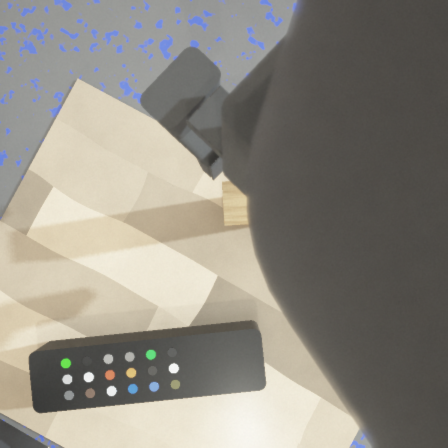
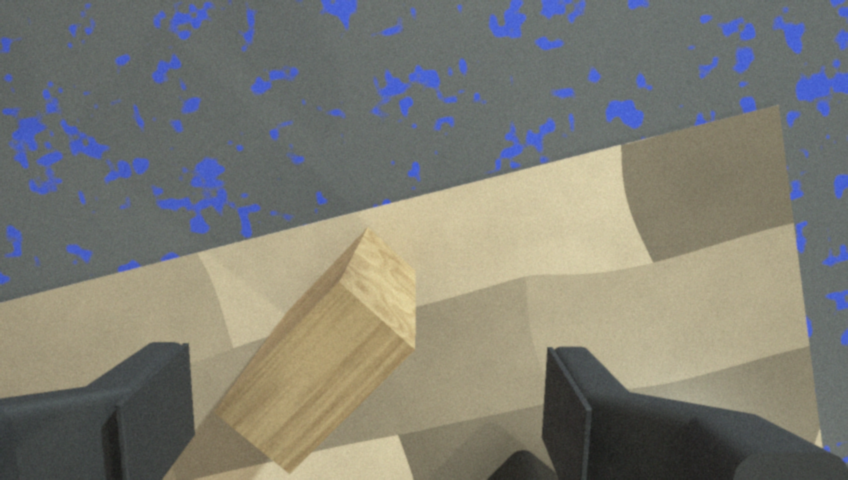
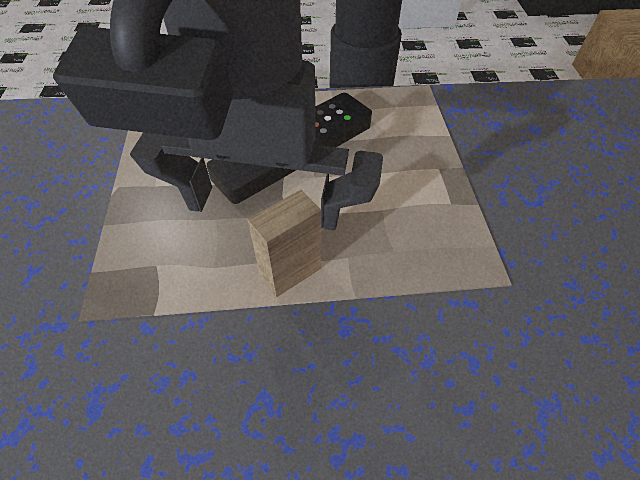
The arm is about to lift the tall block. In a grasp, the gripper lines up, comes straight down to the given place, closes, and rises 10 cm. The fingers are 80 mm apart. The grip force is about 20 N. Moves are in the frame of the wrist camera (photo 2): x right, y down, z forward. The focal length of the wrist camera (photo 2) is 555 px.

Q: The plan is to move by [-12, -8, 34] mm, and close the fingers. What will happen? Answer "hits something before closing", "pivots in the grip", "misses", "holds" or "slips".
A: holds
